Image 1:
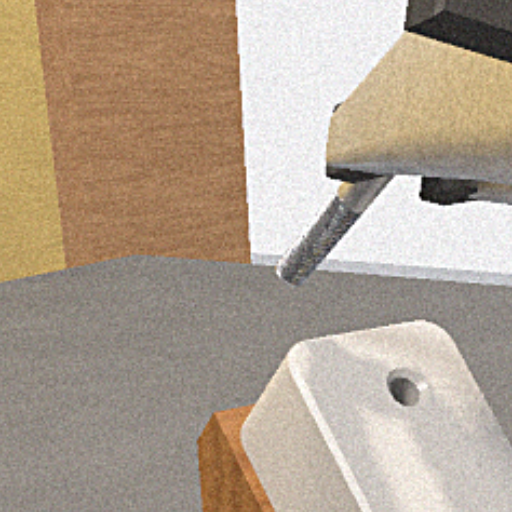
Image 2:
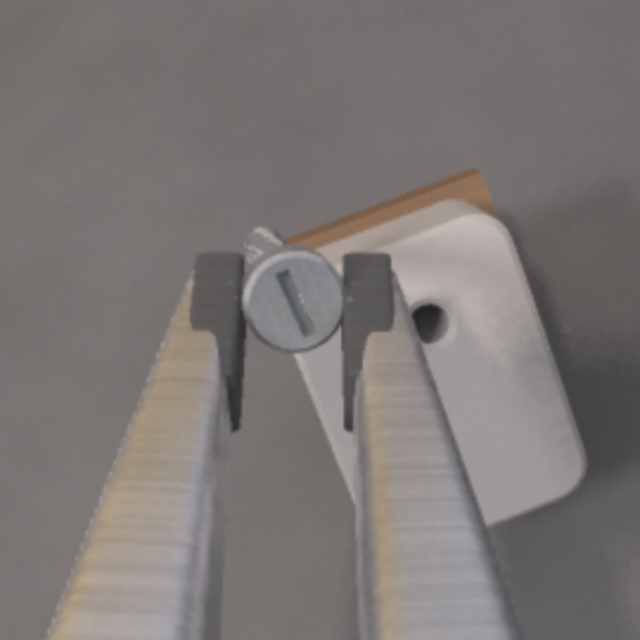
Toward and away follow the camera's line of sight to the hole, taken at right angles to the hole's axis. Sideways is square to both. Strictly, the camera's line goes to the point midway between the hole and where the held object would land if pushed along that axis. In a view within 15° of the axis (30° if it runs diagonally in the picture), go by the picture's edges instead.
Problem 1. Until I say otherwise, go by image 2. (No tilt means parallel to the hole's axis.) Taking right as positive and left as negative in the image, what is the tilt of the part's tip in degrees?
-8°

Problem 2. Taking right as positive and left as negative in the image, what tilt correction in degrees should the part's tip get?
8°

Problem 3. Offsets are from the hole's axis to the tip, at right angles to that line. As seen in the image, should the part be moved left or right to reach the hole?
Right

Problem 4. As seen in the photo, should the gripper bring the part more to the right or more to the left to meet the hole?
It should bring it more to the right.

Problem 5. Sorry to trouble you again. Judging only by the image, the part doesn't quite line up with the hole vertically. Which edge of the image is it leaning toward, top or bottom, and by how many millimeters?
Top, 14.1 mm

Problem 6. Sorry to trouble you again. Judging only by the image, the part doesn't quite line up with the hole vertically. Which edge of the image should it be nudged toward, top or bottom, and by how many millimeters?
Bottom, 14.1 mm
